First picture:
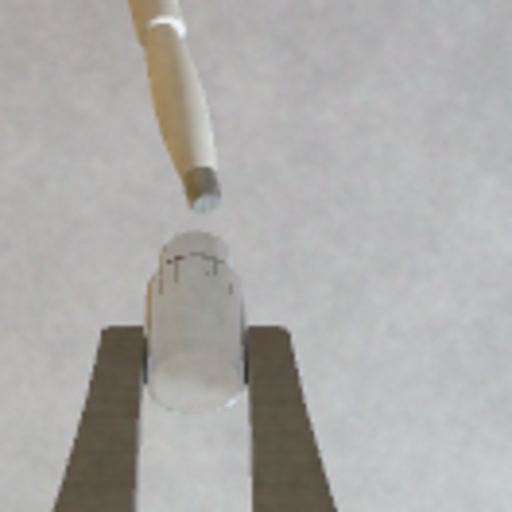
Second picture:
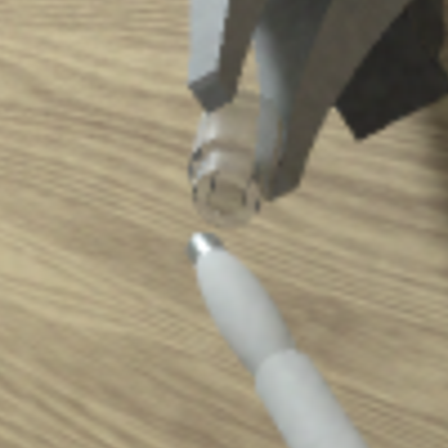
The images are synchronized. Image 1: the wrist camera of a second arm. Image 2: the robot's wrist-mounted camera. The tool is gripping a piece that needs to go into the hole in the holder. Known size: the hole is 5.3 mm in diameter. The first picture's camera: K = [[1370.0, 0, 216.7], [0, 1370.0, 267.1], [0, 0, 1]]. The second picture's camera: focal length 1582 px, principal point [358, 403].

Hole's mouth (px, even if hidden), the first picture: [195, 260]
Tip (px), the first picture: [206, 204]
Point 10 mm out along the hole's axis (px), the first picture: [195, 216]
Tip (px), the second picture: [202, 246]
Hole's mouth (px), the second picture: [226, 199]
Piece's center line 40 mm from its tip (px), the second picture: [308, 414]
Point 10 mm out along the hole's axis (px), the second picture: [218, 234]
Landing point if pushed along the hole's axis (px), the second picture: [214, 194]
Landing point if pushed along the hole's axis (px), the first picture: [206, 266]
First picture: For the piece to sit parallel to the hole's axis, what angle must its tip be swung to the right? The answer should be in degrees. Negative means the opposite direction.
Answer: -12
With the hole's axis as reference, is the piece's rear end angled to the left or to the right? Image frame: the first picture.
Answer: Left
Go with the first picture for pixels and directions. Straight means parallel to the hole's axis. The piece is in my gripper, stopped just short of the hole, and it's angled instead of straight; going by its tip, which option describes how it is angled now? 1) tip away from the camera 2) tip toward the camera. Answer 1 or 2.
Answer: 1
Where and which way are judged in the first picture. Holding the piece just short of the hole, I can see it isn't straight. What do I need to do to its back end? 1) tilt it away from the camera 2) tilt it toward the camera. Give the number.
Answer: 1
